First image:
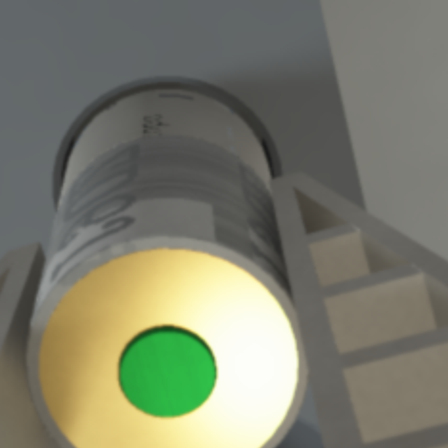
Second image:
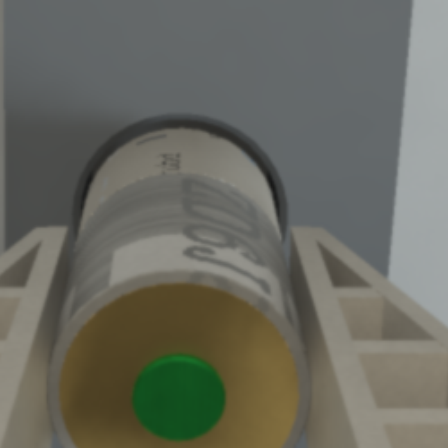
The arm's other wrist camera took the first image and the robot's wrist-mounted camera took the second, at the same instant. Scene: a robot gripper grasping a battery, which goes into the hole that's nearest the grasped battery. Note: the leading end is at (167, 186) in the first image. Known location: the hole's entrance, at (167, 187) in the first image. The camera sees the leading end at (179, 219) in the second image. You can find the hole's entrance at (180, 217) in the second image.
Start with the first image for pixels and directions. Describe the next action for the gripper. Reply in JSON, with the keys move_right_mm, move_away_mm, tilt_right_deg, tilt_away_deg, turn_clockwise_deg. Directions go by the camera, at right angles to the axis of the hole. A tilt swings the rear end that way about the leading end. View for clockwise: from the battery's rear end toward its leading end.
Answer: {"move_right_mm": 0.0, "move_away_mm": 0.2, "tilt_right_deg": 0, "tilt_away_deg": 0, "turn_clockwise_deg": 0}
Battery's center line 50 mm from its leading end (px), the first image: (167, 368)
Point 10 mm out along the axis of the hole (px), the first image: (167, 214)
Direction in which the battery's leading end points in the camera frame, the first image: [0.00, -0.28, 0.96]
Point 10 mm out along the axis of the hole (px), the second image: (180, 244)
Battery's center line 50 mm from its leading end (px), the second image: (178, 394)
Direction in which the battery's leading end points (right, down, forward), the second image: [0.00, -0.28, 0.96]
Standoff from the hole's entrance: 0.0002 m
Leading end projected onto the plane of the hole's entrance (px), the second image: (179, 218)
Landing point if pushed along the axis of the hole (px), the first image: (167, 185)
